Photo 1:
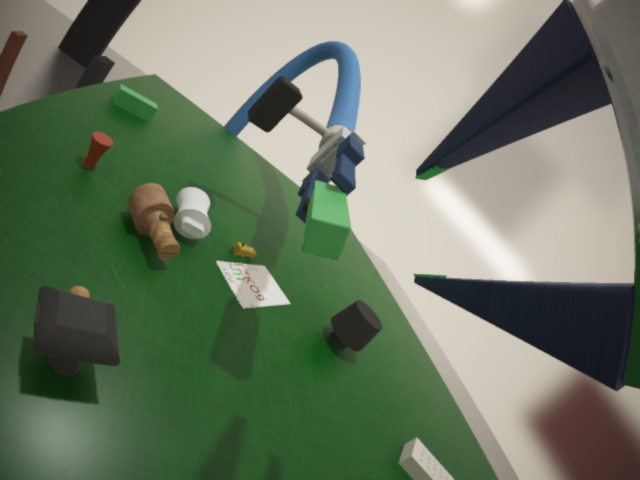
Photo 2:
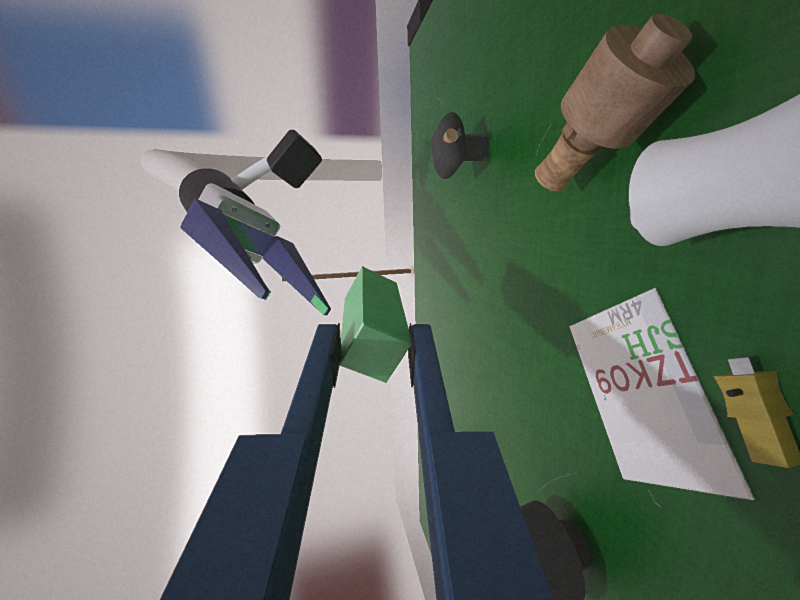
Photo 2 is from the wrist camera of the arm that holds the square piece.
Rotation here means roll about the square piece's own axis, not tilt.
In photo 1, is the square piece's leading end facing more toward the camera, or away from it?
Toward
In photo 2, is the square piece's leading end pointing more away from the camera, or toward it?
Away
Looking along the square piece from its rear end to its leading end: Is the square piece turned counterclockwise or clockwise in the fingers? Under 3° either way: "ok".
Clockwise
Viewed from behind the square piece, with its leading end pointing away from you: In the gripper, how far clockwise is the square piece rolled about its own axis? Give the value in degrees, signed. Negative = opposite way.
28.1
